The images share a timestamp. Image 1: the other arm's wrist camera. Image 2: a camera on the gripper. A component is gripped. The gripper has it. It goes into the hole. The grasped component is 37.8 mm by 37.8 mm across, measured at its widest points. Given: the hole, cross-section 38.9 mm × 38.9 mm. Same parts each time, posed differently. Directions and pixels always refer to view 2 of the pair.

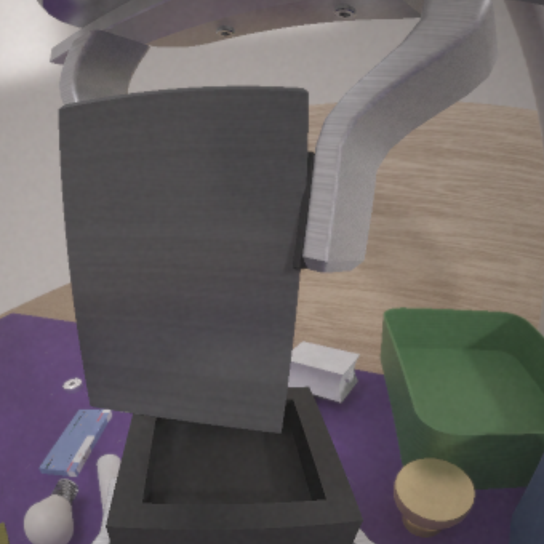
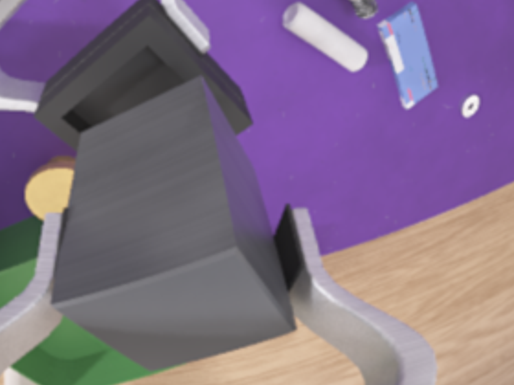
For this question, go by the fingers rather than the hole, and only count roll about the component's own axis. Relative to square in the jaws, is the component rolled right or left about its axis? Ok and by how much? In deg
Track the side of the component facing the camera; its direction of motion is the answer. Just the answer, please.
Left, 30°
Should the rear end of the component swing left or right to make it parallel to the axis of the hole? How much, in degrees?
0°
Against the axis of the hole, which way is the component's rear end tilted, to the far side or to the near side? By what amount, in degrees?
0°
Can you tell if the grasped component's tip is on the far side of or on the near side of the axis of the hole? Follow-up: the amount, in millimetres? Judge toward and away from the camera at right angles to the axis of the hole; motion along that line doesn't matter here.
Near side, 1.2 mm
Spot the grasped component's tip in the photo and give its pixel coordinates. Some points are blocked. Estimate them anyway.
(171, 150)

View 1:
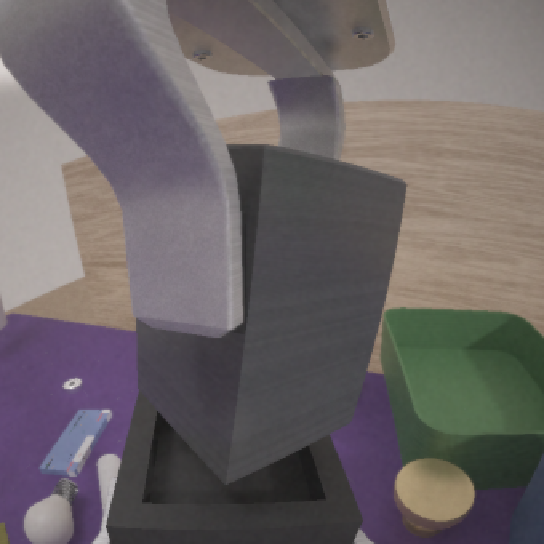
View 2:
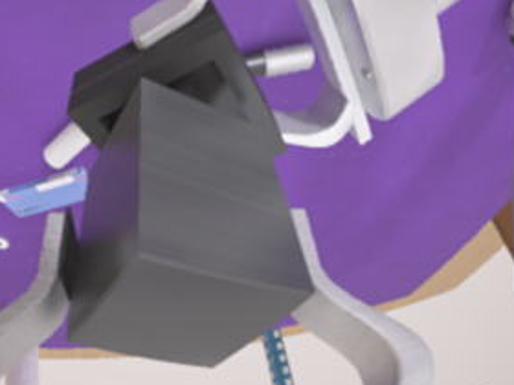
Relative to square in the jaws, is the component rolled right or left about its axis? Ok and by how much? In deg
Right, 26°
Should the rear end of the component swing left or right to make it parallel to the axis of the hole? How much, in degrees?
Right, 2°
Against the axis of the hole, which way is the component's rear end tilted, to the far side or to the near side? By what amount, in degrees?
Near side, 3°
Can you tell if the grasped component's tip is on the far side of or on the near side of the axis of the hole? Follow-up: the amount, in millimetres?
Near side, 1.2 mm
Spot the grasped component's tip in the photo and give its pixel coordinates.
(172, 150)

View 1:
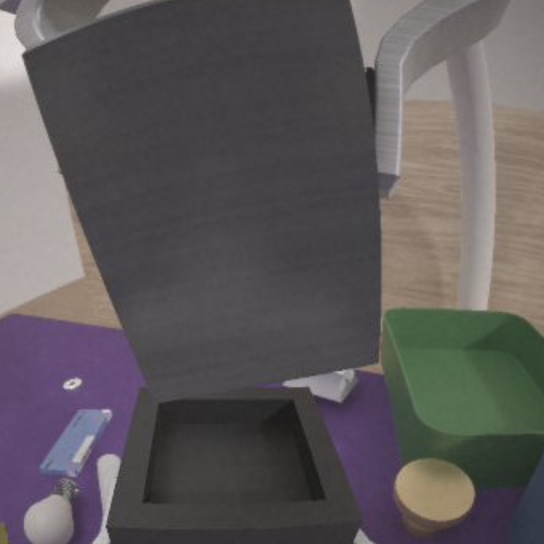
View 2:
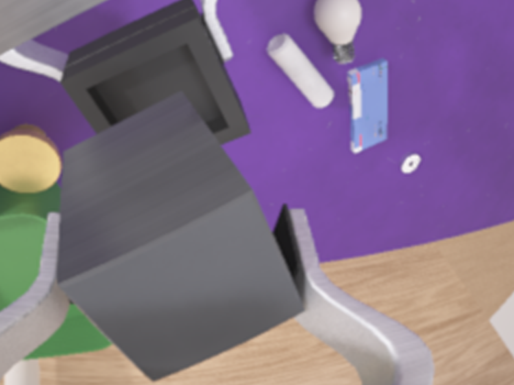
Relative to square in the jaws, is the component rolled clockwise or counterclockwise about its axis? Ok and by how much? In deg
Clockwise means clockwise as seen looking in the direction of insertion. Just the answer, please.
Counterclockwise, 26°
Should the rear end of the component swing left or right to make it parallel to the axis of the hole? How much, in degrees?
Left, 8°
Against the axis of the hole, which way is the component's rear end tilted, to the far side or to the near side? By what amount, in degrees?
Near side, 14°
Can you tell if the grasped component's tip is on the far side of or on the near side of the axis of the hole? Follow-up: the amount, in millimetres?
Far side, 1.0 mm
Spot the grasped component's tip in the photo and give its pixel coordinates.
(150, 171)

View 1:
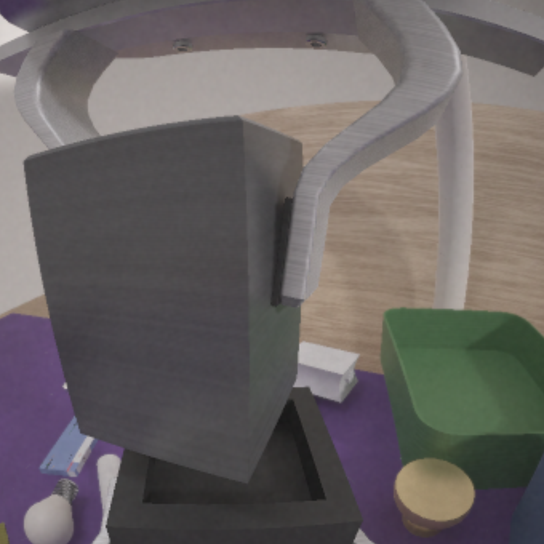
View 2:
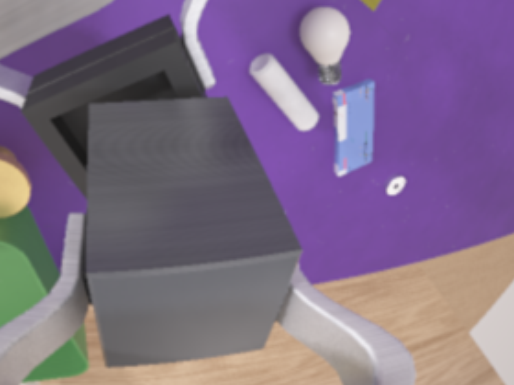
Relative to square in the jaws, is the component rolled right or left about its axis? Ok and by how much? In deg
0°
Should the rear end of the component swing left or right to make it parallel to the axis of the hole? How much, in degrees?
Left, 3°
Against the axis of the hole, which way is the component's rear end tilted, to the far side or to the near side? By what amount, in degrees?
Near side, 1°
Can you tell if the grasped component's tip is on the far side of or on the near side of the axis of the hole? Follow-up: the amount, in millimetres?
Near side, 3.2 mm
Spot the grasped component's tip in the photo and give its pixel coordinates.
(158, 154)

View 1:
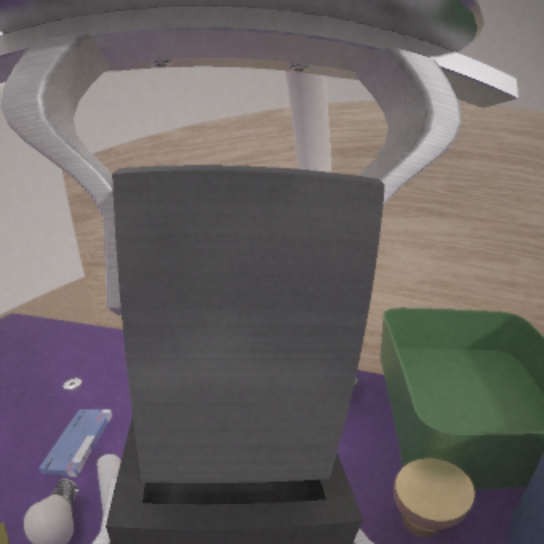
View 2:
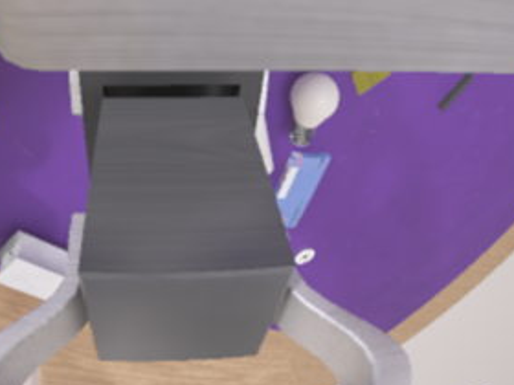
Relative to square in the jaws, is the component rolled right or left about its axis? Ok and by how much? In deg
0°
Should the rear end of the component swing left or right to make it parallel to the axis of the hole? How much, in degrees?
0°
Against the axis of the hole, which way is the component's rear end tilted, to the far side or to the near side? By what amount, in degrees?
0°
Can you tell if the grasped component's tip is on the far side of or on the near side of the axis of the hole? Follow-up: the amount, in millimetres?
0.0 mm
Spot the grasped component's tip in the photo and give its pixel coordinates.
(171, 150)
